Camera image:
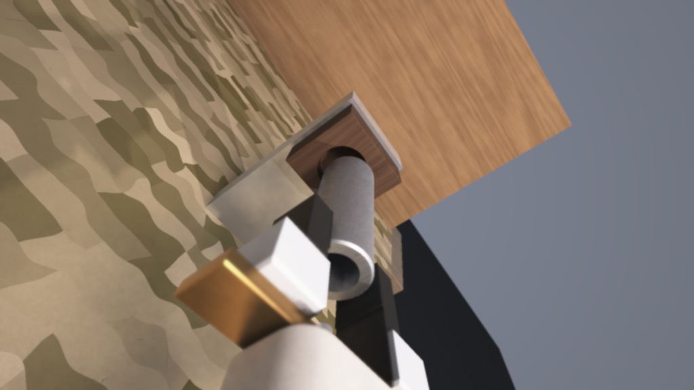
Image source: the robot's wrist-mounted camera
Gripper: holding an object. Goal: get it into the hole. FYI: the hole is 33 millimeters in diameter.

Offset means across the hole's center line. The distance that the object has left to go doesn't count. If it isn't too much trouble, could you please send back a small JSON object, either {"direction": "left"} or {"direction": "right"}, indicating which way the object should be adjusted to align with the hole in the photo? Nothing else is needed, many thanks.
{"direction": "left"}
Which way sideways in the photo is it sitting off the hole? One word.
right
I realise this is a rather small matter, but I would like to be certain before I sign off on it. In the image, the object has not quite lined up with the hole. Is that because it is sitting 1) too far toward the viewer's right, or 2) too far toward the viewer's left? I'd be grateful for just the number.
1
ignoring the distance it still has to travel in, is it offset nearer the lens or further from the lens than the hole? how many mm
further from the lens, 3.0 mm
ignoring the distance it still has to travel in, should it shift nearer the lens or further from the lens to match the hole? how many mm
nearer the lens, 3.0 mm
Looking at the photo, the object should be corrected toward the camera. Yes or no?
Yes
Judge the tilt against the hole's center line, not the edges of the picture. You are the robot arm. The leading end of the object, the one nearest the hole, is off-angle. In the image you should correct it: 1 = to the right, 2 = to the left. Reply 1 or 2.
2
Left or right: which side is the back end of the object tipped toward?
Left
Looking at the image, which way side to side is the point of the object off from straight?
Right
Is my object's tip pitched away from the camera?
No.
